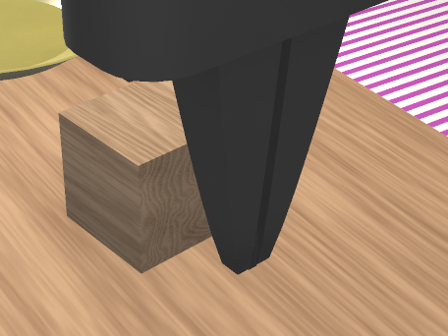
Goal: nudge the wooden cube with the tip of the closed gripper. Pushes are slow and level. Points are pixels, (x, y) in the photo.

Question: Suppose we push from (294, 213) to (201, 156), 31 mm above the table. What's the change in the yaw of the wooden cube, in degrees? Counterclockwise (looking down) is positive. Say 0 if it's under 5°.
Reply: 12
